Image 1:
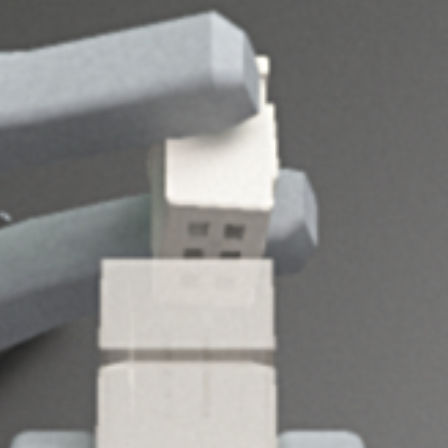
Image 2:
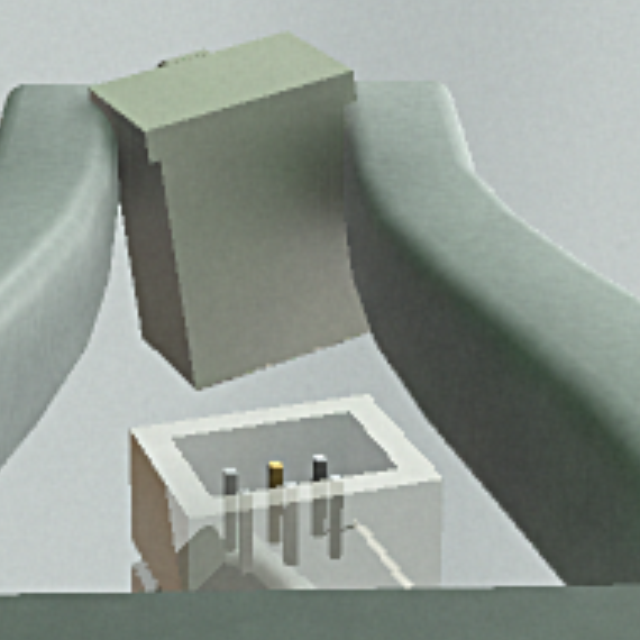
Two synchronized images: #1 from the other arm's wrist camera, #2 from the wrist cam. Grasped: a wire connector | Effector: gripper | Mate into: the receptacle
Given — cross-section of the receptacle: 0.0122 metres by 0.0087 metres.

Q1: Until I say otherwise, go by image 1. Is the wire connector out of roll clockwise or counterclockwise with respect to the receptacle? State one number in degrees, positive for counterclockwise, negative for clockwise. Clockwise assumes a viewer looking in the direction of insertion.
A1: 6
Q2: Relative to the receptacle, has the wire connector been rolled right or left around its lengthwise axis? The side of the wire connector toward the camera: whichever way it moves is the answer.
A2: right
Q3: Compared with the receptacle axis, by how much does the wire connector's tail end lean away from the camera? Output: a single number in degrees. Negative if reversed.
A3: 8
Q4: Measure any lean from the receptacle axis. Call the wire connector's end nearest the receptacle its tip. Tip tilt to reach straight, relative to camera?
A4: 8° away from the camera.
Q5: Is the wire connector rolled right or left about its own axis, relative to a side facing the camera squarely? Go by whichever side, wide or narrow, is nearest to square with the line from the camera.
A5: right
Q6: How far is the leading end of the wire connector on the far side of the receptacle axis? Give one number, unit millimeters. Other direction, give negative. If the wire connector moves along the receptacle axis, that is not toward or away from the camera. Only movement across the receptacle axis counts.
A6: 1
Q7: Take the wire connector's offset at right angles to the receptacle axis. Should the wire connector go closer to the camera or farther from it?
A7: Closer
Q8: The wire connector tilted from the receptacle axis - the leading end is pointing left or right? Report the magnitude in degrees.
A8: 1° right
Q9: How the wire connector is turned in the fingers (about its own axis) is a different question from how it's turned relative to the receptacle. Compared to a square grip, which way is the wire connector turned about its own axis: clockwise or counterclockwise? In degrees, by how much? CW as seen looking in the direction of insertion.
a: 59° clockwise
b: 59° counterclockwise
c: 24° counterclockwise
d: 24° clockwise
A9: c
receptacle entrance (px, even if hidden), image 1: (186,321)
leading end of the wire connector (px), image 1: (211,257)
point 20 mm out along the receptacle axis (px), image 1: (186,126)
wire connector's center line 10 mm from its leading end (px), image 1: (207,173)
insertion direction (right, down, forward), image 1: [0.00, 0.86, -0.50]
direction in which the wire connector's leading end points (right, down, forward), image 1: [0.02, 0.78, -0.62]
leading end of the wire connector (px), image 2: (256,338)
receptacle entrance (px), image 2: (283,452)
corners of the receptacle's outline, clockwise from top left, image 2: (170,437), (349,411), (399,468), (211,497)
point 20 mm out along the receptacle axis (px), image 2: (285,152)
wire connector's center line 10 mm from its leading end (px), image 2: (235,193)
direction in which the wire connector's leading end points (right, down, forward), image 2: [0.12, 0.92, 0.38]
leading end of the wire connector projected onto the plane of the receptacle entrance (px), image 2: (255,442)
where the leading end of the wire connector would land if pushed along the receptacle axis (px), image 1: (212,329)
